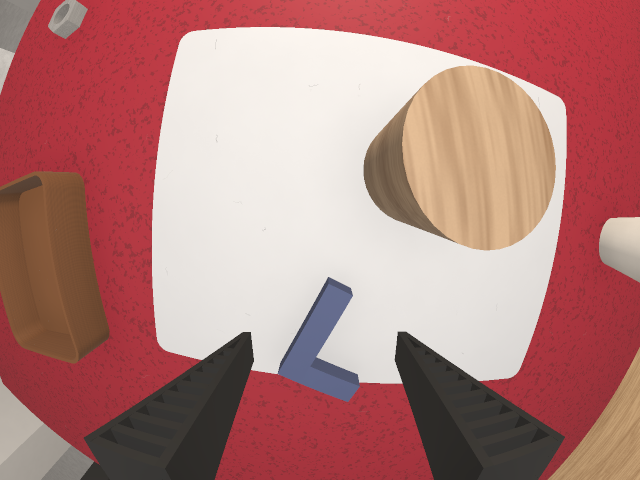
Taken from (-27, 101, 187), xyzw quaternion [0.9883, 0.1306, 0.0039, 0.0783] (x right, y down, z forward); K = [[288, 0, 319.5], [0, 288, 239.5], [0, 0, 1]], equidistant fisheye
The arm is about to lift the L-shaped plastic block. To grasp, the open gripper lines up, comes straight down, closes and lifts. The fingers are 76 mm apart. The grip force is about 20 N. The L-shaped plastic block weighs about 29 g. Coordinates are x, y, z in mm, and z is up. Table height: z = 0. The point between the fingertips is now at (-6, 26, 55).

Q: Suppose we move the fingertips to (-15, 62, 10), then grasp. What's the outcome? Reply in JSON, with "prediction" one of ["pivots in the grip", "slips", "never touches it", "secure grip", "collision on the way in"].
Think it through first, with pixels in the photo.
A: Open fingertips: (265, 260) and (384, 260)
Their height above the table: 10 mm
Way in: clear.
Between the pads: nothing. They close 4 mm to the side of it.
Answer: {"prediction": "never touches it"}
